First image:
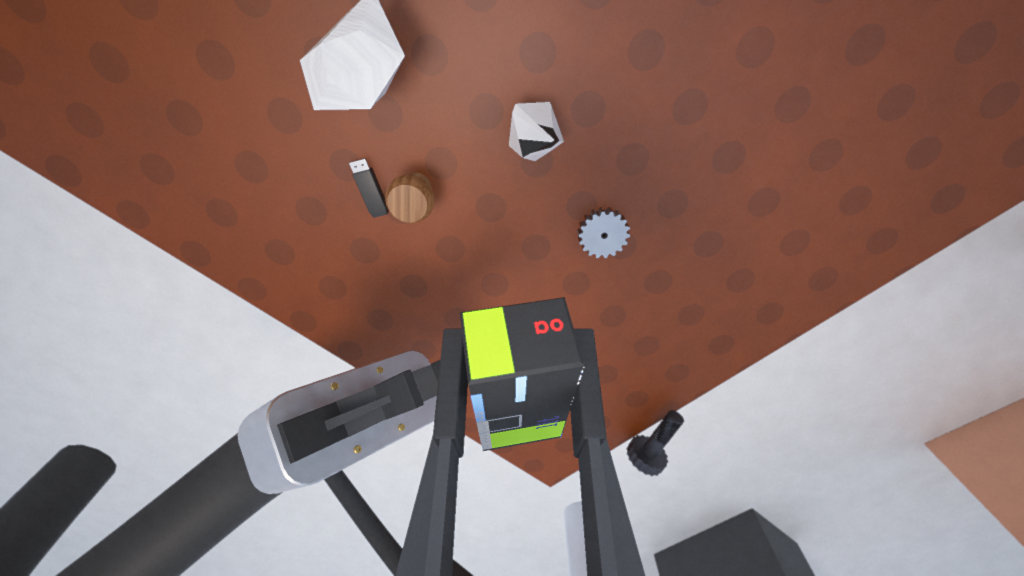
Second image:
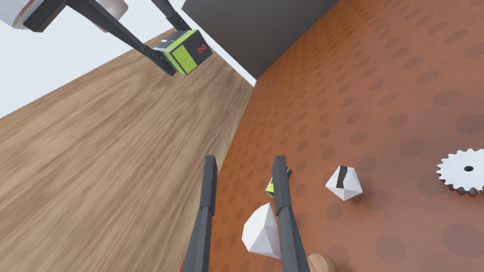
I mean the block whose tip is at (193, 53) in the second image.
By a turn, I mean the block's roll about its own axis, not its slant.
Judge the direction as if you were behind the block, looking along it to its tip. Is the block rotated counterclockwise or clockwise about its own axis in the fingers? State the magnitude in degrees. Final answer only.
9.8° counterclockwise
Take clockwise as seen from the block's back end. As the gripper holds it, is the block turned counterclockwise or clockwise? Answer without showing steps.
counterclockwise
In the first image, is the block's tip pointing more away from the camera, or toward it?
away
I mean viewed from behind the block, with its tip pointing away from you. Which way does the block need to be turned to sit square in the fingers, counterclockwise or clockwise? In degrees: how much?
9.8° clockwise
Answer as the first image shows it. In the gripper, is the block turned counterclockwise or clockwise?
counterclockwise
